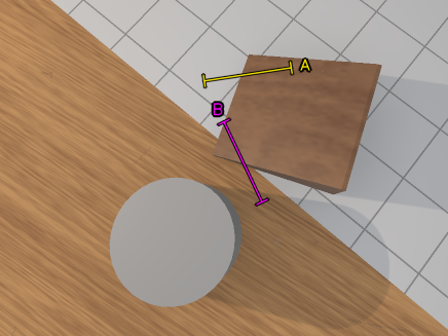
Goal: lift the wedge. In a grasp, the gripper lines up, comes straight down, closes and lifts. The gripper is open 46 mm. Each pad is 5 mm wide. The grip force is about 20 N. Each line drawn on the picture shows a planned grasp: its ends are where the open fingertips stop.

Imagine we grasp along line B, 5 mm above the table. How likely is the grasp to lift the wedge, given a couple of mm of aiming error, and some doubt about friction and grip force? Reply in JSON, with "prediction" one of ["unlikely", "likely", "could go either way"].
{"prediction": "unlikely"}
